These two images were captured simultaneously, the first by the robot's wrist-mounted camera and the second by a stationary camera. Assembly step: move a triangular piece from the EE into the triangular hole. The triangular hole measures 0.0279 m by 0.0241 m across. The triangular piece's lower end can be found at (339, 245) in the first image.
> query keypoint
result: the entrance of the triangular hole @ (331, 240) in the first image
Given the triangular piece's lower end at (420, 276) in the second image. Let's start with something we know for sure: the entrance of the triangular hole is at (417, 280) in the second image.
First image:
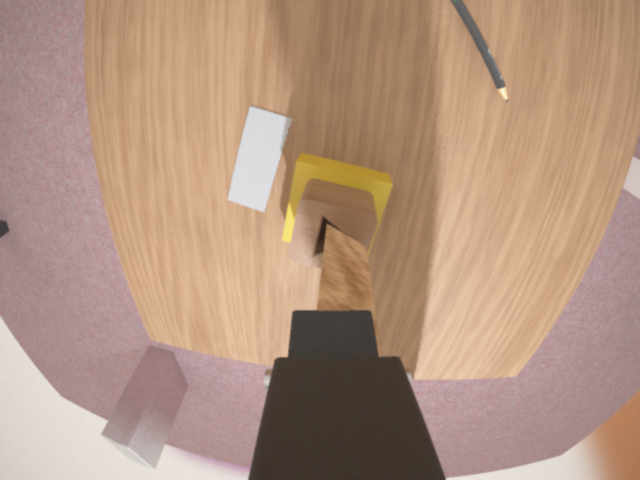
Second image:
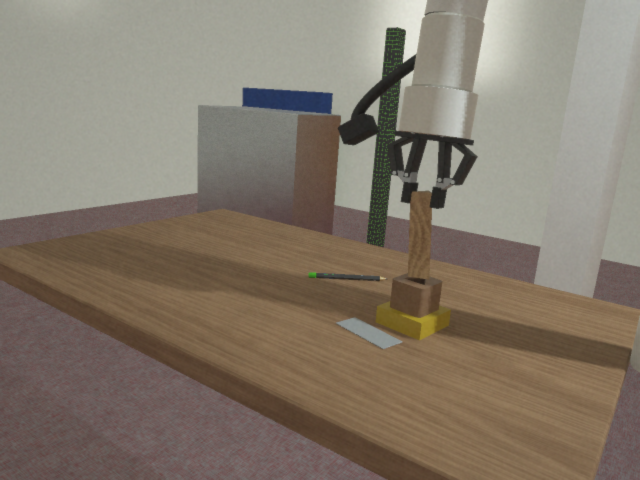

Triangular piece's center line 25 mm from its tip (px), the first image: (339, 267)
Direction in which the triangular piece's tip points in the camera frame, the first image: [0.07, -0.43, 0.90]
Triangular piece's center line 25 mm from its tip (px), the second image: (421, 256)
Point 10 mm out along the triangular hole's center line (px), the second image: (418, 272)
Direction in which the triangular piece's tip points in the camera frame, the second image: [0.00, 0.98, 0.19]
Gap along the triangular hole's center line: 3.3 mm
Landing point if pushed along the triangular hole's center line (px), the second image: (420, 279)
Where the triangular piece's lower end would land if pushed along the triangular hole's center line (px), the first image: (339, 242)
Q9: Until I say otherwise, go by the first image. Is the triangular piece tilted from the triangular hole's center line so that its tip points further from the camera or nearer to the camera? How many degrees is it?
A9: Further, 6°
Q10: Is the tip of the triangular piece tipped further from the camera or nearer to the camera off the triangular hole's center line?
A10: Further
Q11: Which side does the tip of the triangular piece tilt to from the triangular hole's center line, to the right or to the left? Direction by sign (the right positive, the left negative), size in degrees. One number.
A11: -1
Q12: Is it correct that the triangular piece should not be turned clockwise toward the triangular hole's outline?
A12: No
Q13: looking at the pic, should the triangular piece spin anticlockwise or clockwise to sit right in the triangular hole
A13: clockwise
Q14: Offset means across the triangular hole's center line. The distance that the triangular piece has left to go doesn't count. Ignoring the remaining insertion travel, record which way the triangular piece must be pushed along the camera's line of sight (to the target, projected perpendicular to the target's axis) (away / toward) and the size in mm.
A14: Toward, 1.2 mm
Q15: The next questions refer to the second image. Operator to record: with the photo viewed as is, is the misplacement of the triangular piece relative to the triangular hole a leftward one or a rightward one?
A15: Rightward
